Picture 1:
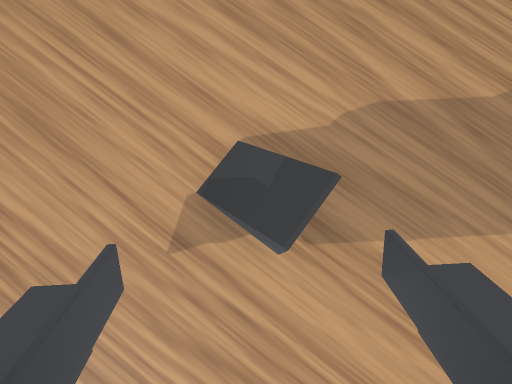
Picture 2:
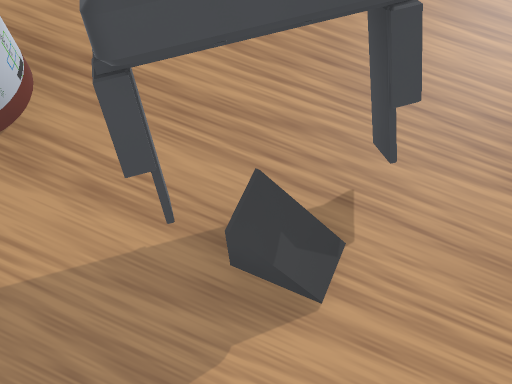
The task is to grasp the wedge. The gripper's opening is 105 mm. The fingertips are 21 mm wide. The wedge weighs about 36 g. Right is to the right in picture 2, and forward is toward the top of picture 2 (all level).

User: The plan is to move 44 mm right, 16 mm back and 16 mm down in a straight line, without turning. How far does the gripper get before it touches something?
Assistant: About 29 mm
